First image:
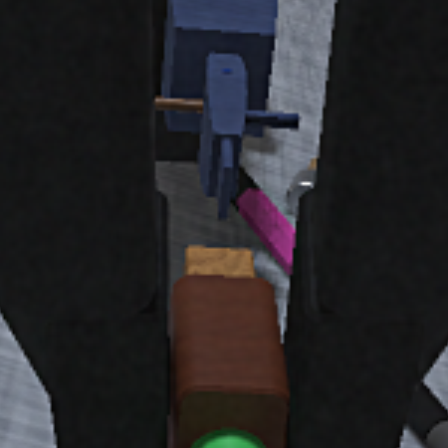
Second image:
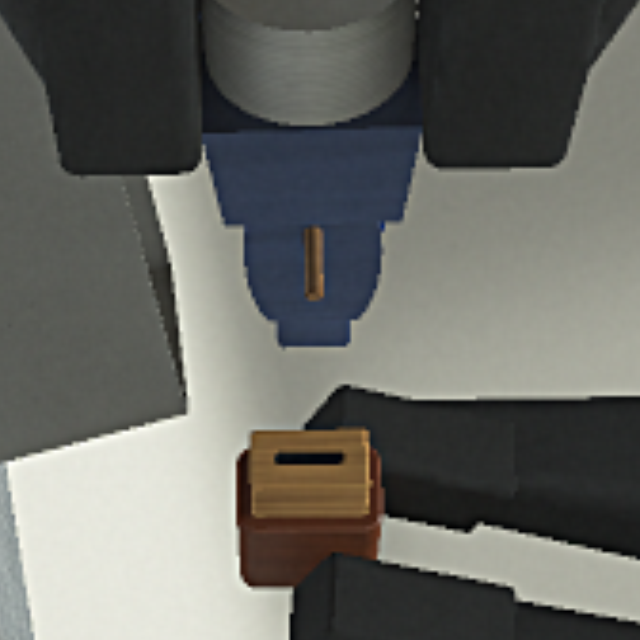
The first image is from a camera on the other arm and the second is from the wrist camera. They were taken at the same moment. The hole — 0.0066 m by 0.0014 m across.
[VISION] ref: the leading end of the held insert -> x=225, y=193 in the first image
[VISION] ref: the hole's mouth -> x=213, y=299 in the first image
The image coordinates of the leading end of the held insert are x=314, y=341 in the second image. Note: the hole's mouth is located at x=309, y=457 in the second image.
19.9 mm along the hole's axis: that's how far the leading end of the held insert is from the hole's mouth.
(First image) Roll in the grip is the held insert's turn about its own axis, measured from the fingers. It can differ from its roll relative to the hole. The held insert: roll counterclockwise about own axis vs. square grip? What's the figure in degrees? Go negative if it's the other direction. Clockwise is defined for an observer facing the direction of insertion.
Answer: 0

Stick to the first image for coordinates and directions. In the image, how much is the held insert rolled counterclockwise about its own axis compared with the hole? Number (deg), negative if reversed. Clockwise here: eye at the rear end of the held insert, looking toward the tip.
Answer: 0

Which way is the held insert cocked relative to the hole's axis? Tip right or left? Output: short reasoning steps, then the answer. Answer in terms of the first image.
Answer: Tip at x=225, y=193
30 mm back along its center line: x=220, y=75
If it were straight, that would be at x=212, y=69
The difference has a component of 7.5 px right
At about 8.44 px/mm, that's 7.5 / 8.44 = 0.9 mm
Its rear end leans asin(0.9 / 30) = 2° that way, so its tip points left
Answer: left

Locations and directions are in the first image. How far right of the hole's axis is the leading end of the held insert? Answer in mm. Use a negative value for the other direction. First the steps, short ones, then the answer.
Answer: Tip at x=225, y=193, hole at x=213, y=299
Gap along the axis ≈ 19.9 mm
Pushed straight in, it lands at x=237, y=298
Its miss has a component of 23.7 px right
Scale that way ≈ 10.79 px/mm
Offset = 23.7 / 10.79 = 2.2 mm
Answer: 2.2

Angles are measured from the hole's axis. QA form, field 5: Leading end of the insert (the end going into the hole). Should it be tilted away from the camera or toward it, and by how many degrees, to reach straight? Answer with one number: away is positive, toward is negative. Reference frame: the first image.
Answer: 2°

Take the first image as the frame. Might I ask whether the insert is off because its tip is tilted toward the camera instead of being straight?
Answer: Yes
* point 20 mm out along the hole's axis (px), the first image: x=204, y=193
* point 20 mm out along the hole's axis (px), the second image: x=312, y=364
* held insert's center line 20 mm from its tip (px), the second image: x=311, y=214
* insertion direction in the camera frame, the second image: [0.03, 0.48, 0.88]
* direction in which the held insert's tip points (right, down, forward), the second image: [0.05, 0.51, 0.86]
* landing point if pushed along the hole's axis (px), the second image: x=311, y=436
